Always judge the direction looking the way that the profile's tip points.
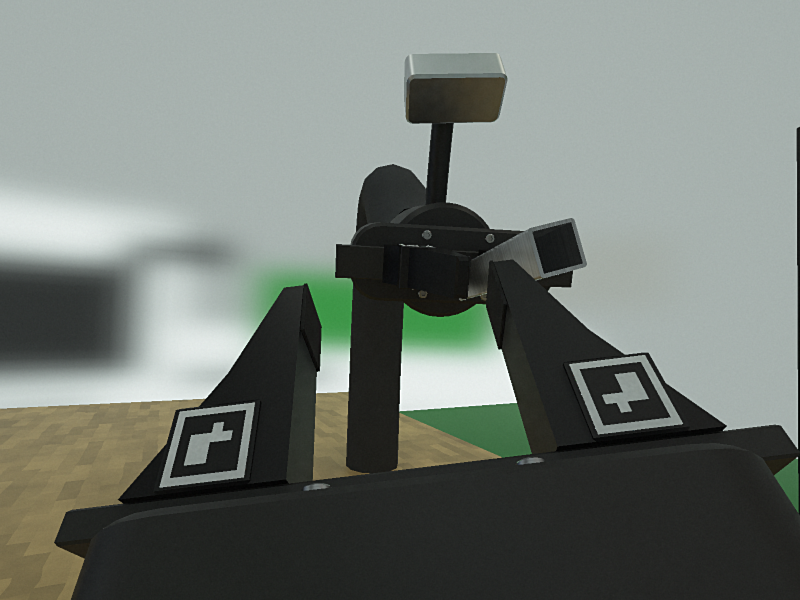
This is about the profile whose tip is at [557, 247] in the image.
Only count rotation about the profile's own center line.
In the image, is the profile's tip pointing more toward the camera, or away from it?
Toward
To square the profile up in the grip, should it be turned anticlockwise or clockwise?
Anticlockwise
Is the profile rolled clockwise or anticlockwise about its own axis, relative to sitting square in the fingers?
Clockwise
